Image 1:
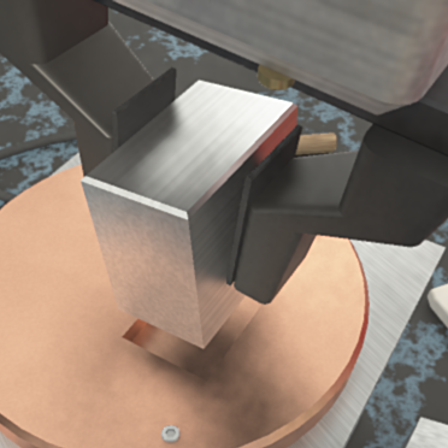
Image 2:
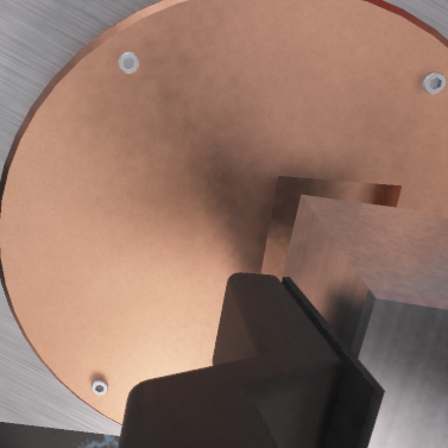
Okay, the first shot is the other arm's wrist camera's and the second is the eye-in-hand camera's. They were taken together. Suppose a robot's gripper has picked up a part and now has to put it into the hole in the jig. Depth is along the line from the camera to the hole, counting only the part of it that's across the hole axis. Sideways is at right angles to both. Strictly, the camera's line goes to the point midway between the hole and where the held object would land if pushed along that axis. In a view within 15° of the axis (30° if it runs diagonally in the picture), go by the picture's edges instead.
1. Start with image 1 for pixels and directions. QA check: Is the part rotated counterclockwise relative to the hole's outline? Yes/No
No
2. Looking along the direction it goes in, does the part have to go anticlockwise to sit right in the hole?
Yes
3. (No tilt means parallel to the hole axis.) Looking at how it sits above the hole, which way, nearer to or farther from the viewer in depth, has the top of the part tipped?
Away from the viewer
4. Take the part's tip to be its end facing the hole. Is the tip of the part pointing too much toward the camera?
Yes
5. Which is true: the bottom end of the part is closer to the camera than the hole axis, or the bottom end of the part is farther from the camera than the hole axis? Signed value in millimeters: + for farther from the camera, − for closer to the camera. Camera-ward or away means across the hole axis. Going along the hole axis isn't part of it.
-0.2
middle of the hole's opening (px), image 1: (206, 304)
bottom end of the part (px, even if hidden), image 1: (206, 276)
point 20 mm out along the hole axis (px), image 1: (207, 246)
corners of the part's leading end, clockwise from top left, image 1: (210, 217), (284, 244), (202, 347), (123, 310)
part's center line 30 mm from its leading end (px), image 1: (196, 166)
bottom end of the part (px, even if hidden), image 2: (341, 295)
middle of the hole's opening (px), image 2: (320, 268)
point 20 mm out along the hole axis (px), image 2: (362, 321)
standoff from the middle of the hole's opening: 10.6 mm
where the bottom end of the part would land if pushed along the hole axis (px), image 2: (321, 269)
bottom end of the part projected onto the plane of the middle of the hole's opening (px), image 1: (206, 305)
